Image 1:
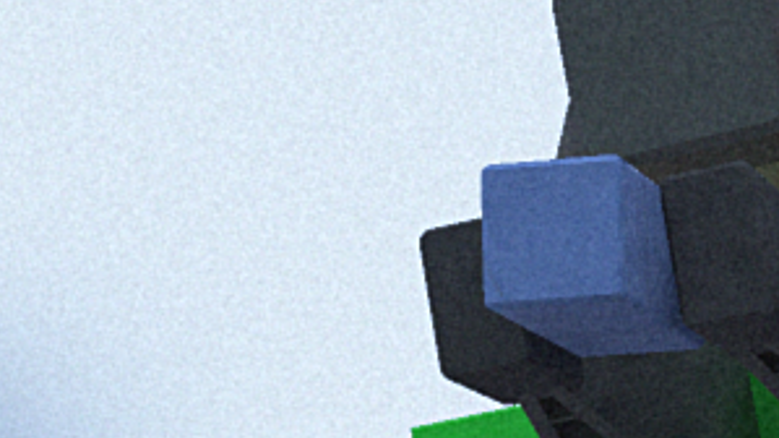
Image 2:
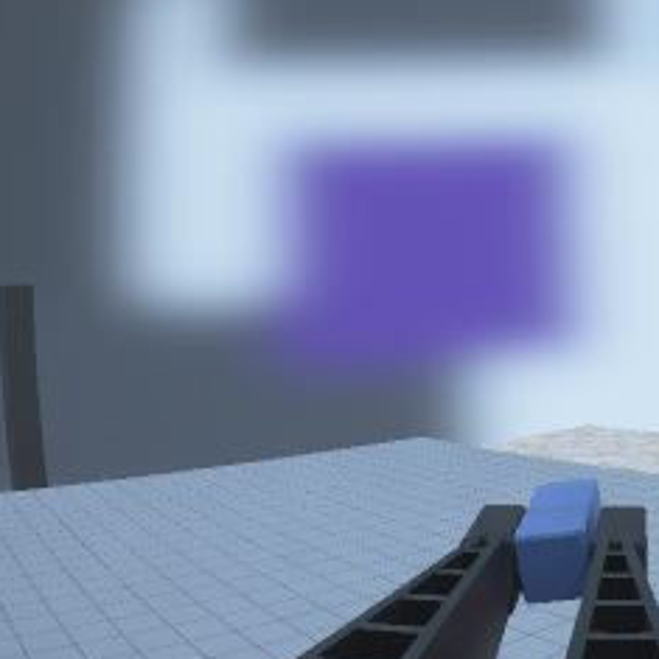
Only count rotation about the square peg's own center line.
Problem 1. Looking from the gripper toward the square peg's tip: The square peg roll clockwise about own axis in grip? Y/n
no
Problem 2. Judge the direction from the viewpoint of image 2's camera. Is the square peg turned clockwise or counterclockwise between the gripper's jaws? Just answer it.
counterclockwise
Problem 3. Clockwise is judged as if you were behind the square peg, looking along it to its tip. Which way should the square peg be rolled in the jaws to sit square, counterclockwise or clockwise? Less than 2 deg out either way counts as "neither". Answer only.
clockwise
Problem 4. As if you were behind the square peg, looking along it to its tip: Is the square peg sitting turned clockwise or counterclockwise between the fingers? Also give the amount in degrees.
8 deg counterclockwise
